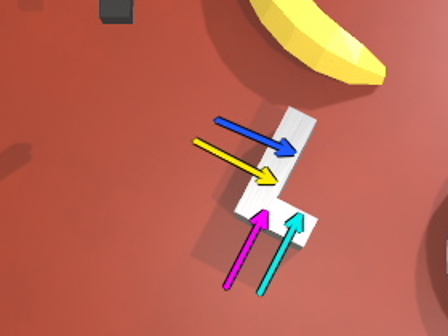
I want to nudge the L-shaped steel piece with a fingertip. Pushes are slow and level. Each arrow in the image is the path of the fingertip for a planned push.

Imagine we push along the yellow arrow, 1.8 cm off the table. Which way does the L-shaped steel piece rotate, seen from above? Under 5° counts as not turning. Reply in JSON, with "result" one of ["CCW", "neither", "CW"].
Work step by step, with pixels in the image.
The push goes from (195, 140) to (273, 181).
In the image, it goes mostly right.
The center of mass is at (278, 186).
The push's line passes through the center of mass.
Pushing right, through the center of mass, slides it with almost no turn.
Answer: {"result": "neither"}
